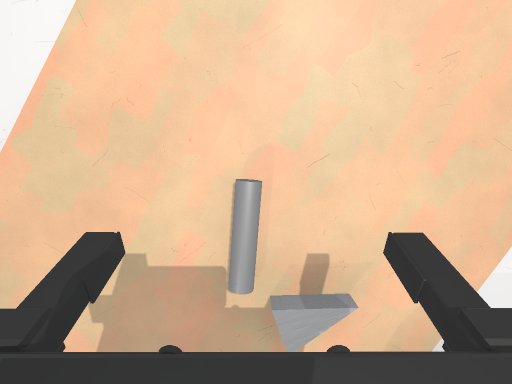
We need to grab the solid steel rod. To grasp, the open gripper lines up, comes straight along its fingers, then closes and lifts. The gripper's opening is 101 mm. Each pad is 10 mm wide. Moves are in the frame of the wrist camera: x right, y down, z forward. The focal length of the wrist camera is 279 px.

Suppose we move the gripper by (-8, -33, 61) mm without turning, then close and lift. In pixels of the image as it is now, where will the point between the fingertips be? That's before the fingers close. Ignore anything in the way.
(242, 170)

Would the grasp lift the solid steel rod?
No.

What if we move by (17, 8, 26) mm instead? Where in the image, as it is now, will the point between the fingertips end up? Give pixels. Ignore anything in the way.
(289, 249)

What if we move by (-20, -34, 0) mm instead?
(202, 154)

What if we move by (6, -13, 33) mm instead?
(267, 204)

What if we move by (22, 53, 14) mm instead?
(304, 358)

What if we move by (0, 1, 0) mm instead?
(254, 245)

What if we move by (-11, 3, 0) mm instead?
(226, 250)

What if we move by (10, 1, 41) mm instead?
(273, 230)
